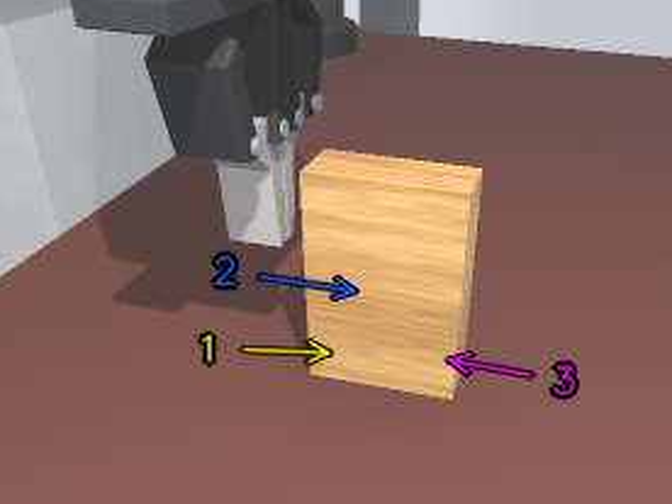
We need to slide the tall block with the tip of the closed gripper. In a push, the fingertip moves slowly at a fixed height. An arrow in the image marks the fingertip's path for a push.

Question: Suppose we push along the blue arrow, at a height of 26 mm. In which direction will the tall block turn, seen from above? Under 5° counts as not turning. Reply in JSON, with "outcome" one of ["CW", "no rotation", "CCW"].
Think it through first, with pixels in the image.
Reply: The push goes from (260, 276) to (354, 290).
In the image, it goes mostly right.
The center of mass is at (390, 278). Projected to the push's height, it's at (390, 296).
The push's line passes through the center of mass.
Pushing right, through the center of mass, slides it with almost no turn.
Answer: {"outcome": "no rotation"}
